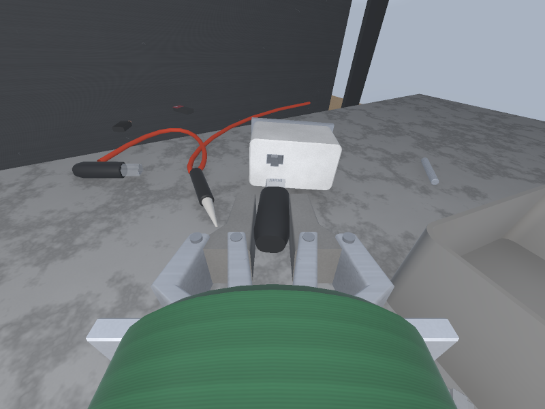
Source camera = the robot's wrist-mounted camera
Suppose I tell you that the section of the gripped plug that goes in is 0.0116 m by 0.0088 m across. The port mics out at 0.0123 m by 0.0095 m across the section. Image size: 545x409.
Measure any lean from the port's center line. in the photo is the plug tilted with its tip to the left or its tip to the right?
right
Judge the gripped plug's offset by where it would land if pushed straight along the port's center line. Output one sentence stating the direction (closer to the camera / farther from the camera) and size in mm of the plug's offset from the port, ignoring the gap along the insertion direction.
The plug is 2.8 mm closer to the camera.
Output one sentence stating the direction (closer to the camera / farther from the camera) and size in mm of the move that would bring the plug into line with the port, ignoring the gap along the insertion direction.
Move it 2.8 mm farther from the camera.
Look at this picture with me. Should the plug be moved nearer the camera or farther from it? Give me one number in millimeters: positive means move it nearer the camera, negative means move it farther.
-2.8 mm
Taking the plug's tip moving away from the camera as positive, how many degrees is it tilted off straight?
3°
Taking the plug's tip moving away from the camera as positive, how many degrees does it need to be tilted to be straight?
-3°
